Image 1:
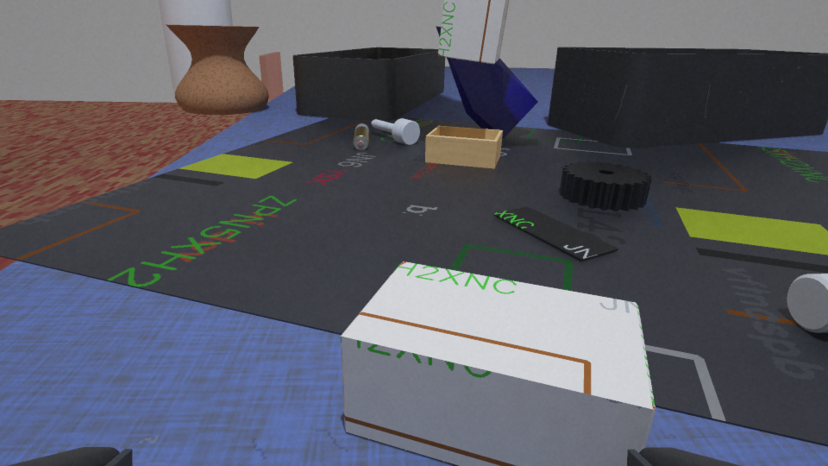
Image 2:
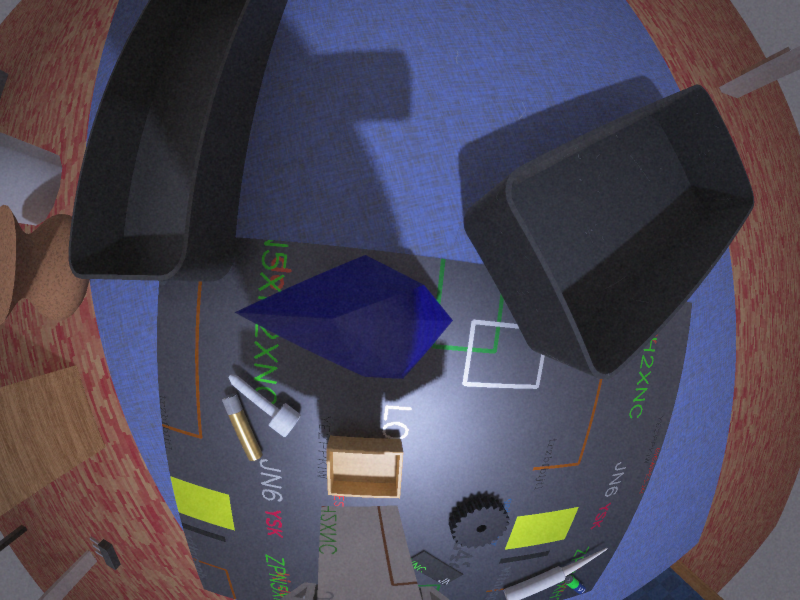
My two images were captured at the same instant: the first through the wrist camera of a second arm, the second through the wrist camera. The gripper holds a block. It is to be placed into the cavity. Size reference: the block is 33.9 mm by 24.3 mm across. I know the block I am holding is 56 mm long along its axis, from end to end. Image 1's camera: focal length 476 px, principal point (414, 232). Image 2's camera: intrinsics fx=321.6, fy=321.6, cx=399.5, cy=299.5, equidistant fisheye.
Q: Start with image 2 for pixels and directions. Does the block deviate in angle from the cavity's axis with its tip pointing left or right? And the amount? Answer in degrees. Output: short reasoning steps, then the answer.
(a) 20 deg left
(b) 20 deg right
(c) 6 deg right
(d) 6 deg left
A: Tip at (359, 523)
30 mm back along its center line: (364, 572)
If it were straight, that would be at (356, 569)
The difference has a component of 7.6 px right
At about 2.56 px/mm, that's 7.6 / 2.56 = 3.0 mm
Its rear end leans asin(3.0 / 30) = 6° that way, so its tip points left
So: d

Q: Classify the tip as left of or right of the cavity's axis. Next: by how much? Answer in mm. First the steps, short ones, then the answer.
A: Tip at (359, 523), cavity at (364, 475)
Gap along the axis ≈ 45.1 mm
Pushed straight in, it lands at (362, 473)
Its miss has a component of 1.7 px left
Scale that way ≈ 1.71 px/mm
Offset = 1.7 / 1.71 = 1.0 mm
So: 1.0 mm left

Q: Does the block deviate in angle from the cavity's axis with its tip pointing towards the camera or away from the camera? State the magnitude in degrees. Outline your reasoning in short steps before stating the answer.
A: If it were straight, the block would be seen about 42° from end-on
It's seen about 46° from end-on
Its rear end leans 46 - 42 = 4° away from the camera, so its tip points towards the camera
So: 4 deg towards
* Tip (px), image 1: (469, 57)
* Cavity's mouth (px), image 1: (465, 132)
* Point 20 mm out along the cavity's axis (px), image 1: (467, 100)
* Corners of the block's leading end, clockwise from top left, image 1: (439, 56), (447, 52), (498, 59), (493, 64)
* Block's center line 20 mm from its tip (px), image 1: (474, 22)
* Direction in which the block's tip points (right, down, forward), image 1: [-0.10, 0.87, 0.48]
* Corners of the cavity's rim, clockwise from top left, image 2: (329, 451), (400, 455), (397, 496), (330, 493)
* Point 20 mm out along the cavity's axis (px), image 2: (363, 495)
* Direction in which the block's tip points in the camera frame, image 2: [-0.16, -0.11, 0.98]
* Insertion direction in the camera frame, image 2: [-0.07, -0.04, 1.00]
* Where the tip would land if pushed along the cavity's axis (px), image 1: (464, 132)

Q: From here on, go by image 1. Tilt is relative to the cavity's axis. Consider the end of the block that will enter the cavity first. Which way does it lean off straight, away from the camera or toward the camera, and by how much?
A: Away from the camera, 5°

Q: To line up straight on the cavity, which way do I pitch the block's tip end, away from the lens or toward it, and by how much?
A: Toward the lens, 5°
